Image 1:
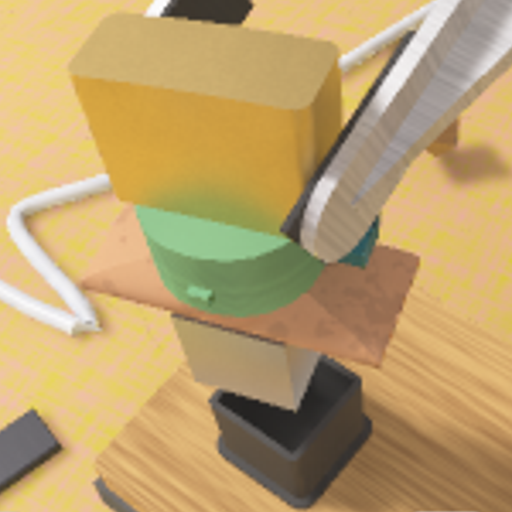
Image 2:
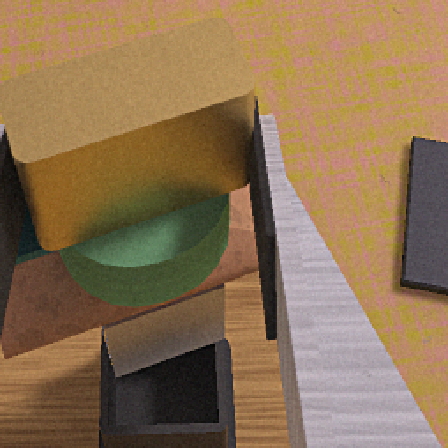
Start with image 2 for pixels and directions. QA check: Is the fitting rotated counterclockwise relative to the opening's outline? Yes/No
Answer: Yes
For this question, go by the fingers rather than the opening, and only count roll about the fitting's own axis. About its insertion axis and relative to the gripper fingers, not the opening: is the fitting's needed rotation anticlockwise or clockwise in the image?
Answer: clockwise
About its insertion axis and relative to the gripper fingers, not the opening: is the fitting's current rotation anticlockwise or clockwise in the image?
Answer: anticlockwise
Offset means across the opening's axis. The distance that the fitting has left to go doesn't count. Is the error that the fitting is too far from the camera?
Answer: Yes
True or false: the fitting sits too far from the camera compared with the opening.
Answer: True
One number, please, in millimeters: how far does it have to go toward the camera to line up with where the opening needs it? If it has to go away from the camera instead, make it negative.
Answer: +4 mm
